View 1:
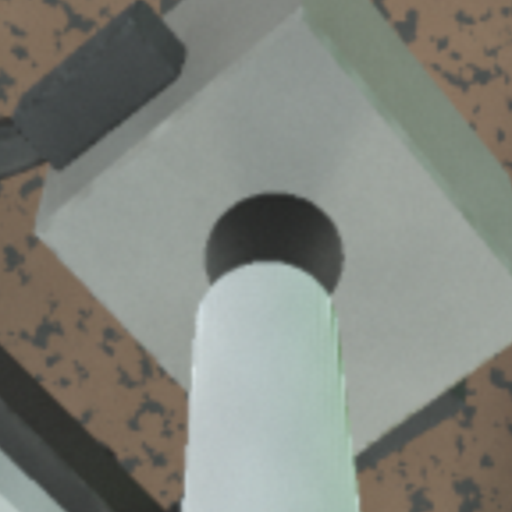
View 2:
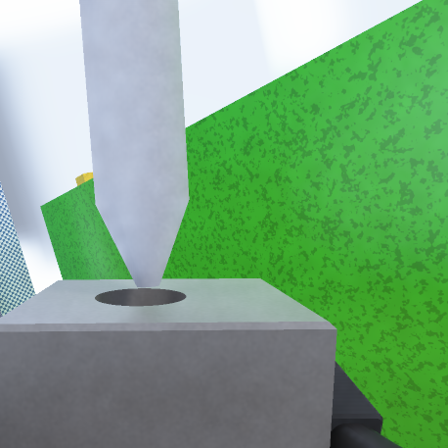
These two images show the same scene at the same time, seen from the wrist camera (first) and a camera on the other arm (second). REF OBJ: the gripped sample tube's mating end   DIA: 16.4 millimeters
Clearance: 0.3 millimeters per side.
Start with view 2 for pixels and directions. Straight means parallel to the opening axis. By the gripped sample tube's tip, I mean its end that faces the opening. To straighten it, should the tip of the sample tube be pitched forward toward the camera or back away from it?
The tip should be pitched back away from the camera.
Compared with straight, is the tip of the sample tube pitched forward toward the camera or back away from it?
The tip is pitched forward toward the camera.
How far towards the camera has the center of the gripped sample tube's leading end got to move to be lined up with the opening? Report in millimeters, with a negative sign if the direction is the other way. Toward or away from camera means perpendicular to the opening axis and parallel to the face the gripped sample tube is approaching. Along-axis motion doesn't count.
-2.6
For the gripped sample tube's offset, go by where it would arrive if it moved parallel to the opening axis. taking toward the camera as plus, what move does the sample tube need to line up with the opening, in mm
-2.6 mm
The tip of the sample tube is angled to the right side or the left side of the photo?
It is angled to the right side.
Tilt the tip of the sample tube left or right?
Left
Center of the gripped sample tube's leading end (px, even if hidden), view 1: (265, 288)
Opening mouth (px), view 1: (274, 258)
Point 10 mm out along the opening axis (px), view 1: (275, 292)
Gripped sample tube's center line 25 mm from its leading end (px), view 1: (267, 363)
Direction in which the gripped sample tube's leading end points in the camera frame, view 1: [0.00, -0.50, 0.87]
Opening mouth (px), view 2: (140, 296)
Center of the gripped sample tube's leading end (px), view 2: (148, 285)
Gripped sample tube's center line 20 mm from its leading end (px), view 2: (140, 171)
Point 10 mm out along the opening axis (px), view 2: (139, 242)
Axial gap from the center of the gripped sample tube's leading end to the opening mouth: 2.4 mm
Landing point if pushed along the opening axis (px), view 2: (148, 299)
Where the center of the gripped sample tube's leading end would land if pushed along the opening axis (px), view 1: (265, 280)
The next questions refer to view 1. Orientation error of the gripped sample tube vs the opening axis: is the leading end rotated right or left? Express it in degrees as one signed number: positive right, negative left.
0
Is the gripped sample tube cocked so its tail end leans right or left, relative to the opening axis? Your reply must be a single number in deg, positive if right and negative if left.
0
